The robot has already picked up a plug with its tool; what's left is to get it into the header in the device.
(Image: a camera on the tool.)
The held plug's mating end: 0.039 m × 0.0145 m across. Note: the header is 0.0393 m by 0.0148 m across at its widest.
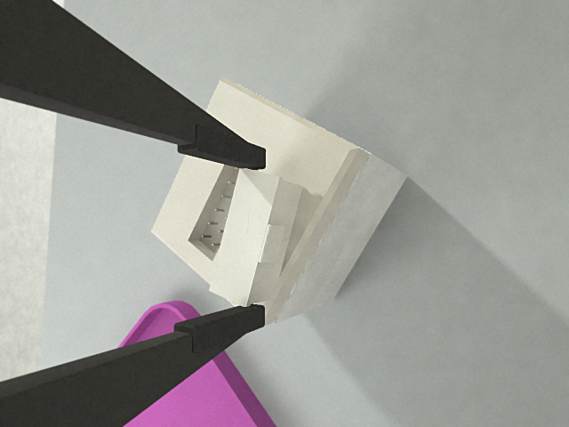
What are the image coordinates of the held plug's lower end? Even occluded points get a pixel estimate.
(270, 236)
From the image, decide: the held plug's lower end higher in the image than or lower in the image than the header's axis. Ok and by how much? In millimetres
10 mm lower
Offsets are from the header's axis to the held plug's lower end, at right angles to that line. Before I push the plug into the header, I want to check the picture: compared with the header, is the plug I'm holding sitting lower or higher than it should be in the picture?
lower
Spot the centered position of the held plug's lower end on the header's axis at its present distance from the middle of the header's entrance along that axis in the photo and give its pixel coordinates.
(220, 206)
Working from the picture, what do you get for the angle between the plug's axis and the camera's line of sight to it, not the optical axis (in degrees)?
31.5
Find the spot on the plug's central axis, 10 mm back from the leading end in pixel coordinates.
(254, 236)
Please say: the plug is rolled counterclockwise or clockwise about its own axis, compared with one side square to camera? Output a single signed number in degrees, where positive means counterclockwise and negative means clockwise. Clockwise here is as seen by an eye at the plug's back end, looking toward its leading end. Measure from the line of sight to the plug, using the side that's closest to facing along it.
-14.8
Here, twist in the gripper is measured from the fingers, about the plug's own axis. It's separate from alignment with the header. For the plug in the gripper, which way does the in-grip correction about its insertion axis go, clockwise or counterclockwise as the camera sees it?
counterclockwise
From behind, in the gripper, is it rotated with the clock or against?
with
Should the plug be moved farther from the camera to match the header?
Yes
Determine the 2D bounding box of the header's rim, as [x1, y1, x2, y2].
[187, 150, 259, 261]
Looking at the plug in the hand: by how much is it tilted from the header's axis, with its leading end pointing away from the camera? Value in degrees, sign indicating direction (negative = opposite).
-0.2
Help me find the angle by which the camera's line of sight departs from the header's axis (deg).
38.8
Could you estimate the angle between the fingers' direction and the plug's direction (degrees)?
1.3
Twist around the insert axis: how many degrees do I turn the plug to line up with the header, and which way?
15.9°, clockwise
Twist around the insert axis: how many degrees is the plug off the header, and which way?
15.9°, counterclockwise
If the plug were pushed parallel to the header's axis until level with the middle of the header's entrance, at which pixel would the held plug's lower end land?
(271, 236)
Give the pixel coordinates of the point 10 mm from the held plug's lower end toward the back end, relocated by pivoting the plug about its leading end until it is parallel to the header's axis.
(254, 237)
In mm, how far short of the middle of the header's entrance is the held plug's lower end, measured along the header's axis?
1 mm
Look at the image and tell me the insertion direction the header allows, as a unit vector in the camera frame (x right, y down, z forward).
[0.49, 0.05, 0.87]
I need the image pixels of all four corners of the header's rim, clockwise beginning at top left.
(230, 150), (259, 169), (212, 261), (187, 240)
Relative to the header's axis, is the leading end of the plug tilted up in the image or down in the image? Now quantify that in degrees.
1.3 deg down
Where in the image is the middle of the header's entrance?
(221, 206)
